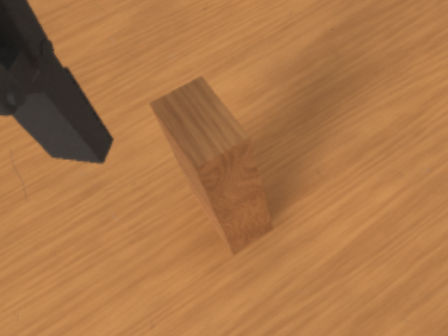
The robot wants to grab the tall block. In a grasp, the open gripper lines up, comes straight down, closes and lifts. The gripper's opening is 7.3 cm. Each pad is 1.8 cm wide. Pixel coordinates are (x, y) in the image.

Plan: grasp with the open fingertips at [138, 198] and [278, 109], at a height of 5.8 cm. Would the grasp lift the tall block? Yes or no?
Yes
